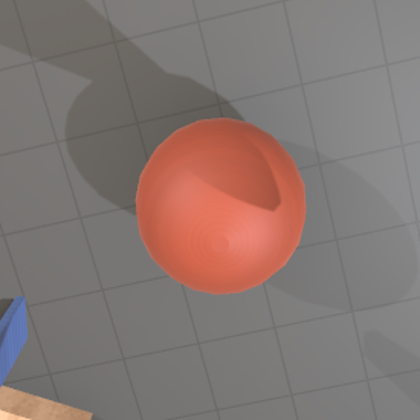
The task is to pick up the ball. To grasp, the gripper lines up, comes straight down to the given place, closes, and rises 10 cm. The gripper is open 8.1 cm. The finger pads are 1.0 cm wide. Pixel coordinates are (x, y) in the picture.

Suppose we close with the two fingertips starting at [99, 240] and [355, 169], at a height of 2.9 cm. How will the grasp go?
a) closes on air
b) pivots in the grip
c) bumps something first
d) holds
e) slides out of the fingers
d
